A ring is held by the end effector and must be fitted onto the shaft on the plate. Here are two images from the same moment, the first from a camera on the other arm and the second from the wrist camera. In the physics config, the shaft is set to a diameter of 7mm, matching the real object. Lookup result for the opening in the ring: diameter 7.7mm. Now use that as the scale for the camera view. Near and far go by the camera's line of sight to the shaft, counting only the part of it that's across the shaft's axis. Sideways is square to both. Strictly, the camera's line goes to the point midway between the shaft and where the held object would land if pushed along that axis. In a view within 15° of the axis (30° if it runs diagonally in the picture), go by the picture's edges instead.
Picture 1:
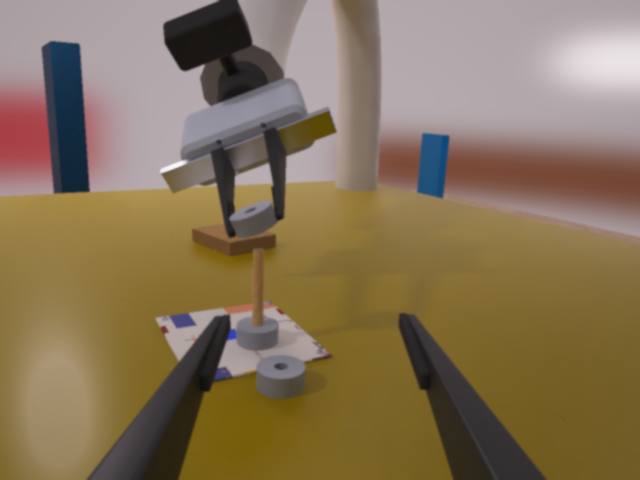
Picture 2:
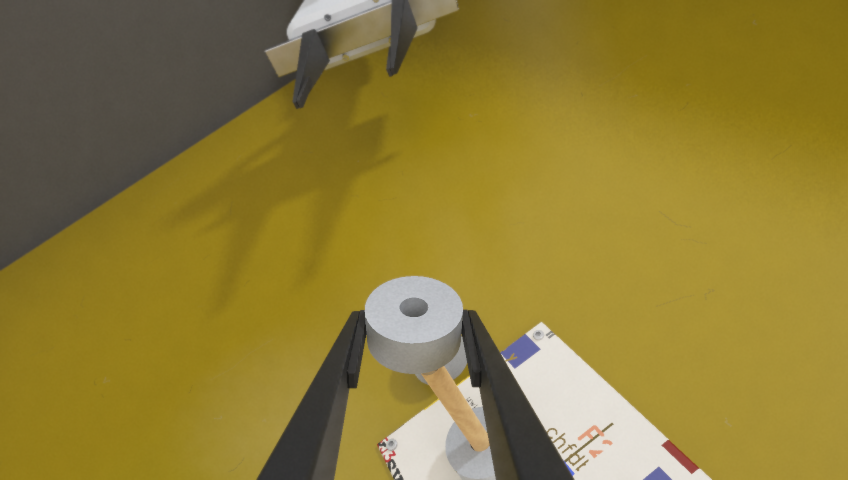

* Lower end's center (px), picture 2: (414, 337)
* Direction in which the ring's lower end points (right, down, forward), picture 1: [0.34, 0.88, 0.33]

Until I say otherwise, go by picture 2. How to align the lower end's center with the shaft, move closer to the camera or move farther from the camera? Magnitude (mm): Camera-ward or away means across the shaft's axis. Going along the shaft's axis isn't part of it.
Farther, 0.4 mm
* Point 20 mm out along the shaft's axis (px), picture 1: (259, 217)
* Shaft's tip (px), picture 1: (258, 249)
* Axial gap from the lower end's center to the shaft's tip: 13.5 mm
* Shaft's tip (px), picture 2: (429, 364)
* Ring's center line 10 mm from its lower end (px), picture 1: (251, 212)
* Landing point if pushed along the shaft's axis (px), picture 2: (431, 364)
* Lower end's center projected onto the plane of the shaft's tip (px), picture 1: (257, 249)

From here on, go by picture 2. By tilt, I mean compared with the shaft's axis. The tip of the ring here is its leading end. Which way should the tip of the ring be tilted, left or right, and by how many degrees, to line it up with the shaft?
Right, 23 degrees

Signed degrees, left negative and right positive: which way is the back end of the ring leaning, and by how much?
+23°
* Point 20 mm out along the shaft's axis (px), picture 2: (402, 324)
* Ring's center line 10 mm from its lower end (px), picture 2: (413, 311)
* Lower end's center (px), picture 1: (257, 227)
